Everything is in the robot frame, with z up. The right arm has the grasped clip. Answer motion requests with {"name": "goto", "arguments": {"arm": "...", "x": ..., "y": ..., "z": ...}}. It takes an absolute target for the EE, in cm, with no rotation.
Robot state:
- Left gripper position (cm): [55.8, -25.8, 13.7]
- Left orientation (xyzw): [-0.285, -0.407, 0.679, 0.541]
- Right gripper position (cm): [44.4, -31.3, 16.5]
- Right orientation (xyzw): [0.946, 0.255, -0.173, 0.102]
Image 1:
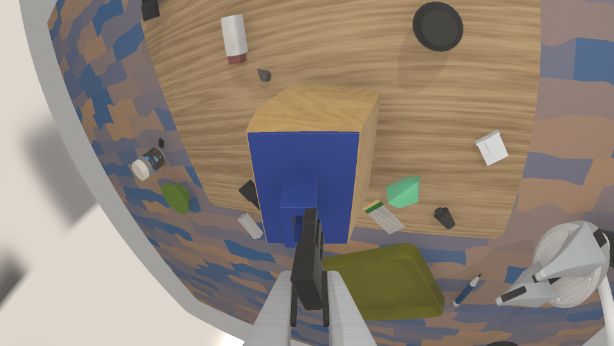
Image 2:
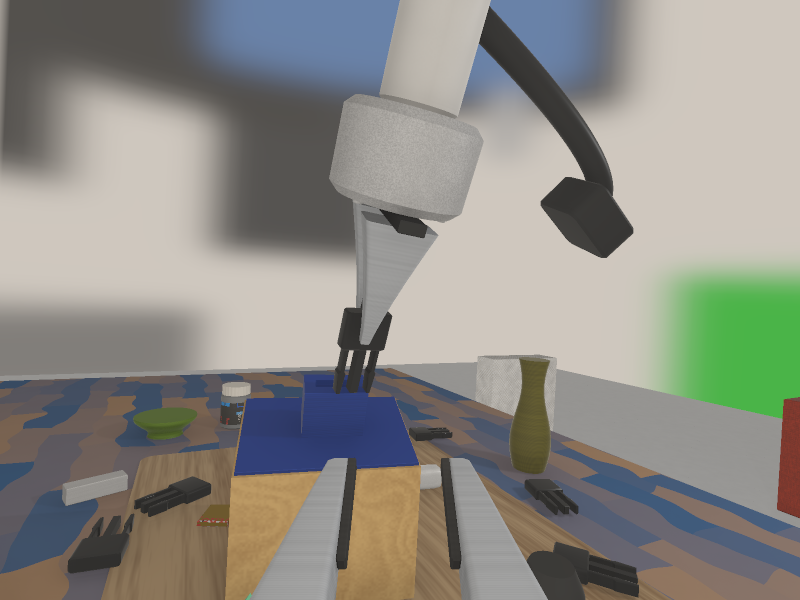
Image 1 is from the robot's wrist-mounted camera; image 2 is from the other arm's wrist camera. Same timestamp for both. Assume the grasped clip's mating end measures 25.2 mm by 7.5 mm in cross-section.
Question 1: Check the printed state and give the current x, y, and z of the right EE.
[44.4, -31.3, 16.5]
